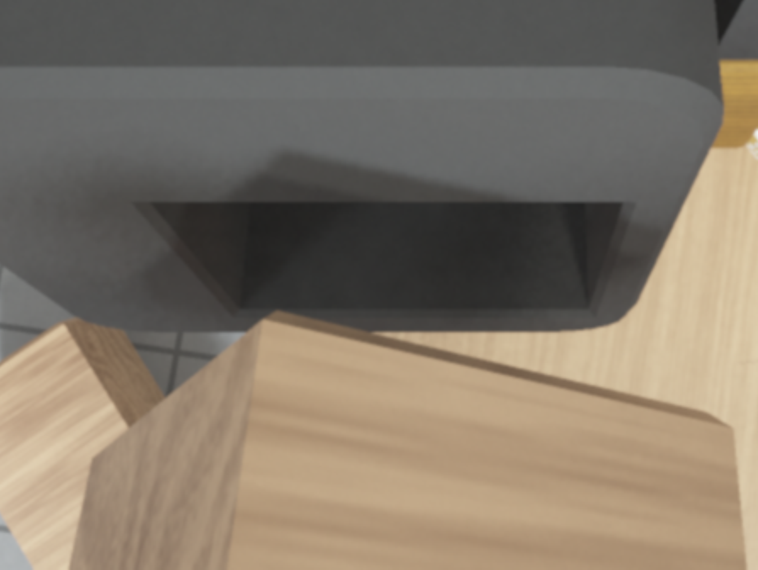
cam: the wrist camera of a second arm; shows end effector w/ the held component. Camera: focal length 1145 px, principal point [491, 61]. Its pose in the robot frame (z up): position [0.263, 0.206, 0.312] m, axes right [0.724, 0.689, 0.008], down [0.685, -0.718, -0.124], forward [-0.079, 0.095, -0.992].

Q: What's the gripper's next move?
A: Tilt the held component's back end 8.6° to the far side, pivoting on its tip. Twist it 31.5° counterclockwise, as seen from its back end. Move the held component 8.8 mm to the far side. Then push it straight in.
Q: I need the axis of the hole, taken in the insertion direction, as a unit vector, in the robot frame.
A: [-0.65, 0.69, -0.32]
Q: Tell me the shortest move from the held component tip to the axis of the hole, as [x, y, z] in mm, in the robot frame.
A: [1.5, -2.4, -8.3]
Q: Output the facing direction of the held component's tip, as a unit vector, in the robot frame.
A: [-0.59, 0.66, -0.46]
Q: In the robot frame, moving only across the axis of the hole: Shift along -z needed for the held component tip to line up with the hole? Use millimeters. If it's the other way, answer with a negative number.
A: 8.3
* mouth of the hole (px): [401, 269]
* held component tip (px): [394, 427]
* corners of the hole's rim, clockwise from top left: [142, 205], [625, 205], [588, 316], [239, 316]
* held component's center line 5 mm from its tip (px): [390, 498]
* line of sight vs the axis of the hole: 74.8°
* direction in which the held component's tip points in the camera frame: [0.02, -0.83, 0.56]
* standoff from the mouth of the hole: 14.2 mm
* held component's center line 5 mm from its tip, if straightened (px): [392, 500]
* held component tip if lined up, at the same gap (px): [395, 443]
